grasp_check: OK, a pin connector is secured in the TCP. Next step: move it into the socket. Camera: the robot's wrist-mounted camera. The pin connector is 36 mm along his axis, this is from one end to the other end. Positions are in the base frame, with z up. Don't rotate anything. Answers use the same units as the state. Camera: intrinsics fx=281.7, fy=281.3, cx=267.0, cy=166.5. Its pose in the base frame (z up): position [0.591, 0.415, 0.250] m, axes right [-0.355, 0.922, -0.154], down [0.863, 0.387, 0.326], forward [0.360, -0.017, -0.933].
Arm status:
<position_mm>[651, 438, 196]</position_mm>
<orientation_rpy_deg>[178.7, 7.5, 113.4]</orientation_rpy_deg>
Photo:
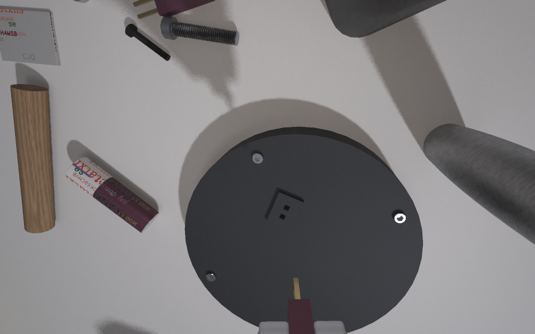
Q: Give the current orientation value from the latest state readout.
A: [178.7, 7.5, 113.4]
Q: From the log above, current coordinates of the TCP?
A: [651, 438, 196]
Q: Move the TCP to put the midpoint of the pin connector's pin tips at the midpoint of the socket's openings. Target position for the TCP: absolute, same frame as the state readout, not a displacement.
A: [651, 430, 153]
